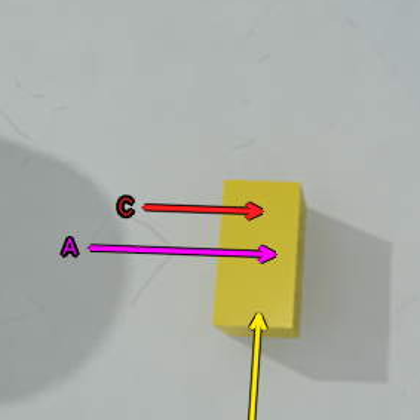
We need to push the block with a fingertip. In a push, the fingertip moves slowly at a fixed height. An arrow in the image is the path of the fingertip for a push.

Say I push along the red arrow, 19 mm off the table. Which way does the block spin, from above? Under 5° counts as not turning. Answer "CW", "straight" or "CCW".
CW

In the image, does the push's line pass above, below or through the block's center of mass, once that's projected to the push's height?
Above it

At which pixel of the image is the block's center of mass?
(262, 261)

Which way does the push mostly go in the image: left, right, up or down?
right
